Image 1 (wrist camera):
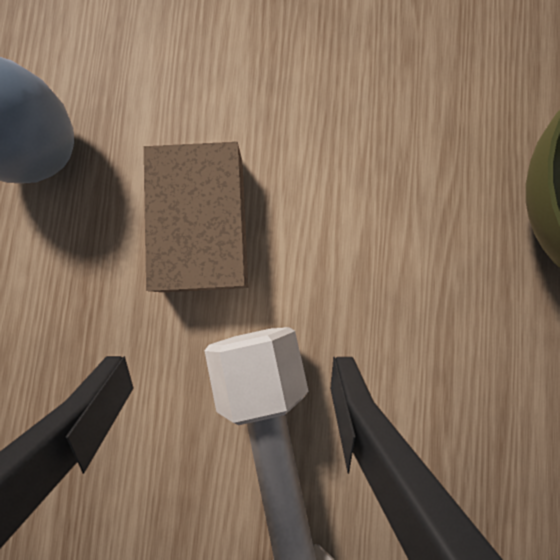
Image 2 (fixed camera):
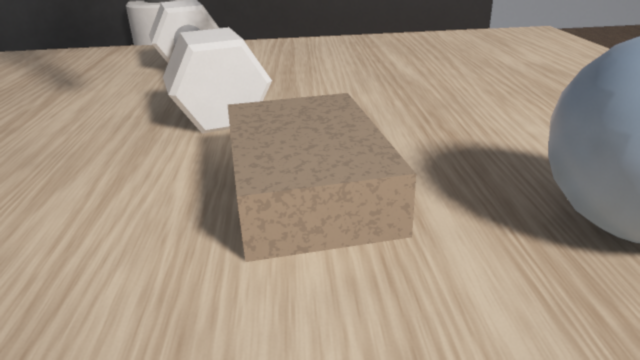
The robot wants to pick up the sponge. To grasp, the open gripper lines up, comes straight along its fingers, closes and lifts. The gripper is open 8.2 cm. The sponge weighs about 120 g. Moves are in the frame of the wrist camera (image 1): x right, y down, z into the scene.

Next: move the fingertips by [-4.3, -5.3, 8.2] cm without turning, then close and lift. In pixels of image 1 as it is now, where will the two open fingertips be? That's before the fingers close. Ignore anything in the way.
[126, 257] and [246, 258]

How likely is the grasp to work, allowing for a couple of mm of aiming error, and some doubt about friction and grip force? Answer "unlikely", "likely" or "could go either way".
could go either way

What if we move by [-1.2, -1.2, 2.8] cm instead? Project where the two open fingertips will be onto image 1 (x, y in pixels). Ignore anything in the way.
[134, 331] and [298, 332]

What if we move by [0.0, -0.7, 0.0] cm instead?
[129, 355] and [331, 355]

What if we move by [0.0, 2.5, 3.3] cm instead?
[162, 401] and [320, 401]

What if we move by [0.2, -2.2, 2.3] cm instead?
[157, 311] and [326, 312]
